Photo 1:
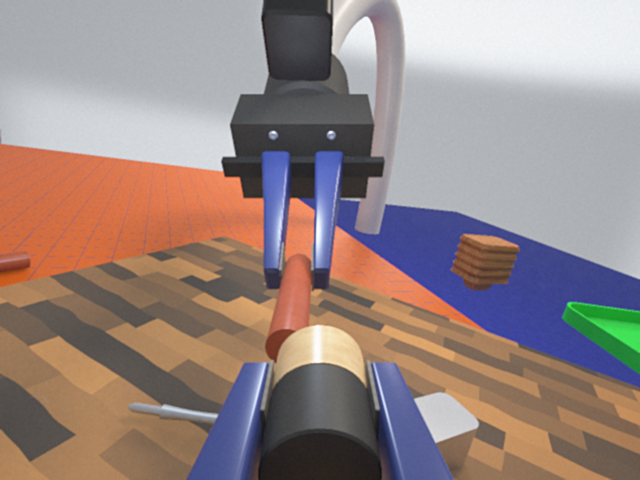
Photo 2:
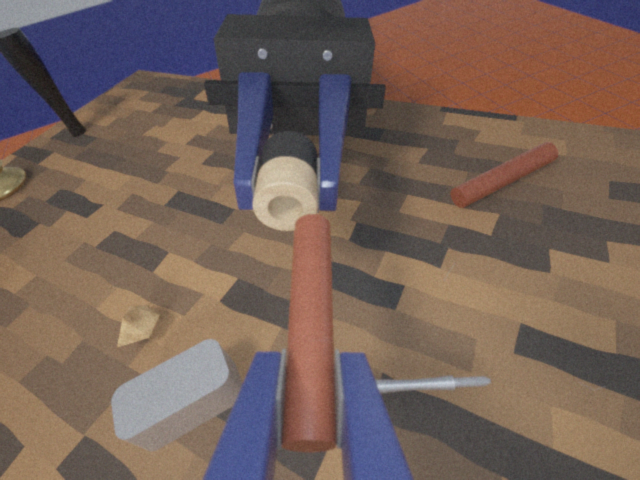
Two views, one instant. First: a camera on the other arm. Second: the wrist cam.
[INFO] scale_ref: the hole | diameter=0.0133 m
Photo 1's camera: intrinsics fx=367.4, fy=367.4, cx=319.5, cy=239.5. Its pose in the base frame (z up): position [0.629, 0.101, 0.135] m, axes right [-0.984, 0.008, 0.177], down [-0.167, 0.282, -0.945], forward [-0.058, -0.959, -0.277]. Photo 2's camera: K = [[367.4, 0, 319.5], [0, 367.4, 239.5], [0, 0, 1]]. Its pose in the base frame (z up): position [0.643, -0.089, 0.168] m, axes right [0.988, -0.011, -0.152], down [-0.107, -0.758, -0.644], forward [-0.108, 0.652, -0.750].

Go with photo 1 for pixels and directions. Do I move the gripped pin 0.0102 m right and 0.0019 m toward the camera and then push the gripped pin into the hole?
Not yet. Swing the gripped pin's rear end 3 deg toward the camera, pivoting on its tip. Then make that move, and guide it straight in.
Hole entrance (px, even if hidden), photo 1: (320, 361)
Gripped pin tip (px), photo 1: (286, 347)
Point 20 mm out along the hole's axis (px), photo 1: (320, 323)
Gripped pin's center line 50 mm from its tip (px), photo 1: (296, 283)
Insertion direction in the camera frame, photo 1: [0.00, 0.33, -0.95]
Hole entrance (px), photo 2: (285, 208)
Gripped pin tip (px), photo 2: (312, 226)
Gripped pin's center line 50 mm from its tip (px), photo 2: (310, 359)
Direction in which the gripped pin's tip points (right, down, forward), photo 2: [0.00, -0.76, 0.65]
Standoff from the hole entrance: 0.0082 m
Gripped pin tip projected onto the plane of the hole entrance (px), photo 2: (312, 211)
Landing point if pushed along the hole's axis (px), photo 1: (283, 364)
